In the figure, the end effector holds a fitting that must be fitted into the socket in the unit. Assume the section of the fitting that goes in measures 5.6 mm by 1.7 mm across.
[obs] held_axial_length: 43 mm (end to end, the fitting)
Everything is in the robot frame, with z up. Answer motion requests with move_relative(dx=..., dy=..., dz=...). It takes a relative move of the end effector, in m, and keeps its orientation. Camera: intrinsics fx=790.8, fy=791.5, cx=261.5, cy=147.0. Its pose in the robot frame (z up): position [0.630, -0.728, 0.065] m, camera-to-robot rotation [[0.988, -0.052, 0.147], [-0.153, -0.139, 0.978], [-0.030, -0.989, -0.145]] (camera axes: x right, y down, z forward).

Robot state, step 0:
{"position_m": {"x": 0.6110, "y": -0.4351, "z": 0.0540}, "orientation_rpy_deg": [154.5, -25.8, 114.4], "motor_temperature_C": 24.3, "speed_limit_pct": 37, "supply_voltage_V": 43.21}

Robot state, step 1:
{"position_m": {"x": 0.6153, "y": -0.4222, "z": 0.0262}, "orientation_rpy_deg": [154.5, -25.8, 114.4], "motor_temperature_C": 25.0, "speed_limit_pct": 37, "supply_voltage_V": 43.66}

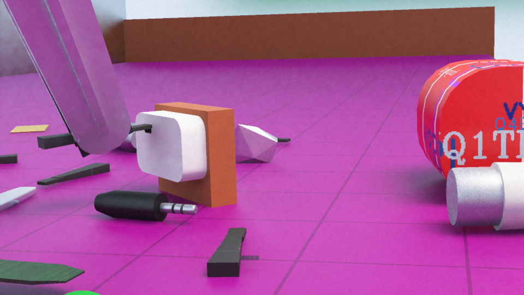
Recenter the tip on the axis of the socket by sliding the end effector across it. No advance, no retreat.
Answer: move_relative(dx=-0.0017, dy=0.0037, dz=-0.0021)
